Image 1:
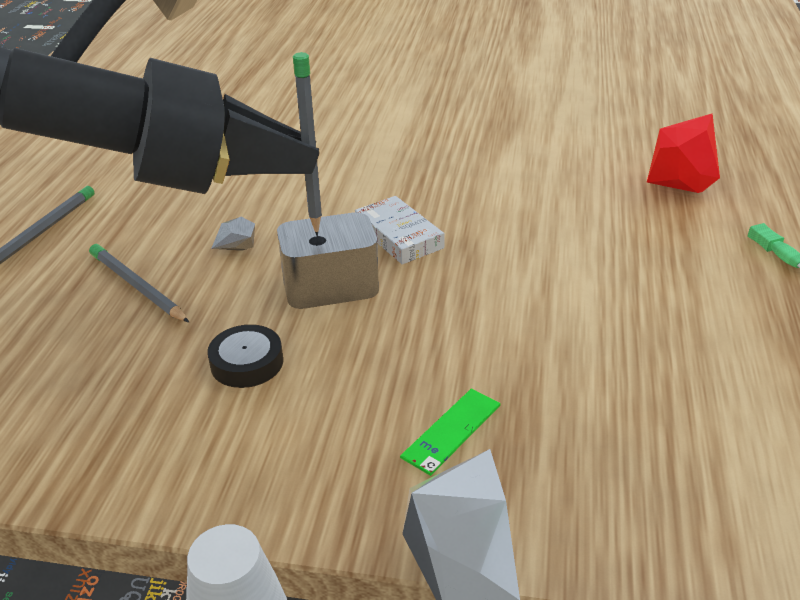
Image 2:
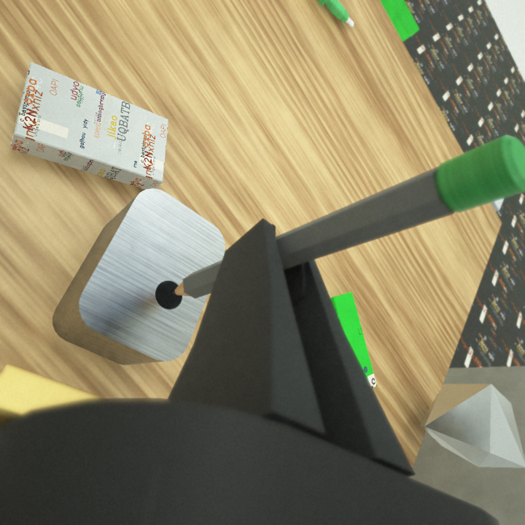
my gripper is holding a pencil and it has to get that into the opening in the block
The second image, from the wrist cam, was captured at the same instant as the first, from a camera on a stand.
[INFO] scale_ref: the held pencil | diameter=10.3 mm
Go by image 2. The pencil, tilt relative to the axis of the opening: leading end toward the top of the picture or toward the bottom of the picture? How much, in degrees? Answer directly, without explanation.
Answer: 0°

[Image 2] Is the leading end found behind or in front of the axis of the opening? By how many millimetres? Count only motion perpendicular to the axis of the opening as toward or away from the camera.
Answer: 0 mm
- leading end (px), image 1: [317, 235]
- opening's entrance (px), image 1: [317, 240]
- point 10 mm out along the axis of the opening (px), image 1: [316, 229]
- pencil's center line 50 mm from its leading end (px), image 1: [311, 174]
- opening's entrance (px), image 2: [169, 294]
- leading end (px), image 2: [173, 293]
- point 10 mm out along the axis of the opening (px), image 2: [179, 290]
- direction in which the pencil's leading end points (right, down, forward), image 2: [-0.61, 0.23, 0.76]
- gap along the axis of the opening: 4 mm
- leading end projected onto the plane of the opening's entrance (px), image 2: [169, 294]
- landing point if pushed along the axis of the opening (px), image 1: [317, 240]
